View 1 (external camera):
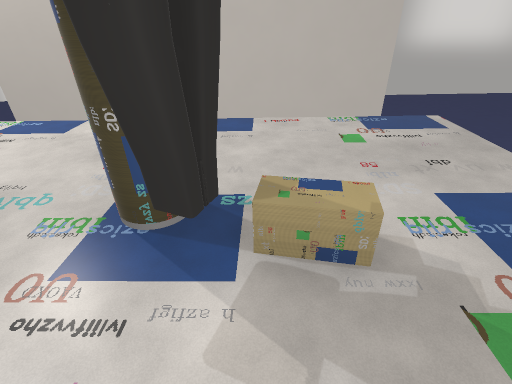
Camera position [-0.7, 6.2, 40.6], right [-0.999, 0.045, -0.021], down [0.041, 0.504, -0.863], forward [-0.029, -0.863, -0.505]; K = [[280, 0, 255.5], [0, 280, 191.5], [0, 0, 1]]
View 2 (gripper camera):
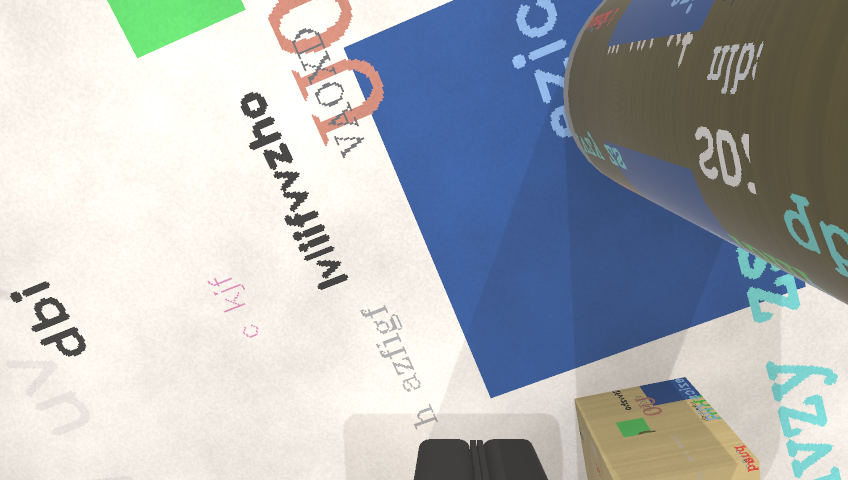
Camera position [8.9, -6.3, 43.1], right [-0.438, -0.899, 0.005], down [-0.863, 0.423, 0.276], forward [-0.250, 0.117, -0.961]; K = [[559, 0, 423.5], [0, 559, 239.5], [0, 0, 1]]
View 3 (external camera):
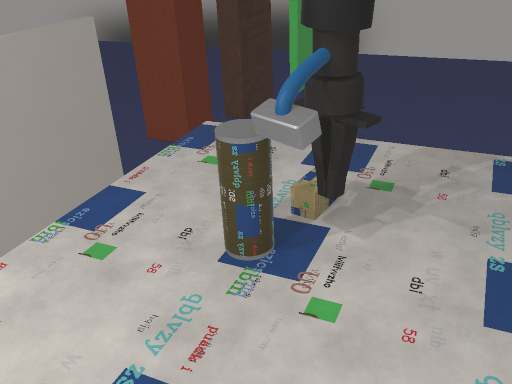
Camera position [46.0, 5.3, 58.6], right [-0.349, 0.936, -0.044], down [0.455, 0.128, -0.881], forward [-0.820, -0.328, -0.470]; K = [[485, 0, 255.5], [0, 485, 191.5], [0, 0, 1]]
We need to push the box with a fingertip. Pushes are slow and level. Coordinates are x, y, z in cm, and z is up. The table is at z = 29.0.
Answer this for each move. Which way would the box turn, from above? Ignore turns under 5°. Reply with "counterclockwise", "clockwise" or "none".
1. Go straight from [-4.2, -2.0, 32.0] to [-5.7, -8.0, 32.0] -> counterclockwise
